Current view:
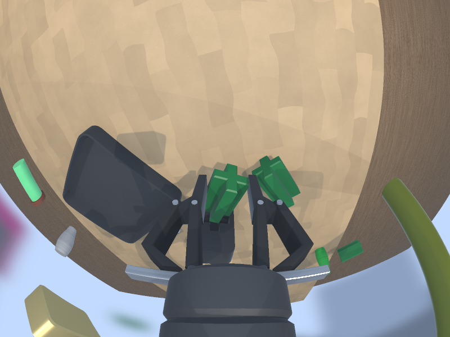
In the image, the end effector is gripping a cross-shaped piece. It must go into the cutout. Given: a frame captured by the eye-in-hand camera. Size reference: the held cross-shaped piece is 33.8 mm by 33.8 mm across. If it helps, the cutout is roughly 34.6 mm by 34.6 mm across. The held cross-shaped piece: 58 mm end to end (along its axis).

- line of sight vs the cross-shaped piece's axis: 36°
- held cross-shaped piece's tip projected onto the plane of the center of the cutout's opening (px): (214, 219)
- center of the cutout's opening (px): (214, 219)
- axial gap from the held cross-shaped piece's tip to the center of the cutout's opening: 17 mm

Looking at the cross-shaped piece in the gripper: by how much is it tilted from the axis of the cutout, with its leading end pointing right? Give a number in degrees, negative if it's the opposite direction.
-13
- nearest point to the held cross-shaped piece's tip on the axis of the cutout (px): (215, 209)

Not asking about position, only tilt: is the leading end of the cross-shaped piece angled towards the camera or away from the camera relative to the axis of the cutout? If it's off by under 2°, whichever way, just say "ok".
away

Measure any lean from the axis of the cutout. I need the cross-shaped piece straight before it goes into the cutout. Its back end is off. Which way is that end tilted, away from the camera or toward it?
Toward the camera.

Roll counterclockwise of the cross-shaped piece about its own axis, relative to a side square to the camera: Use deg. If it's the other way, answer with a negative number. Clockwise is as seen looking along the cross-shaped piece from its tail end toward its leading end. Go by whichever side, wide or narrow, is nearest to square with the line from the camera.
19
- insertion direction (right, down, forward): [-0.10, 0.79, 0.61]
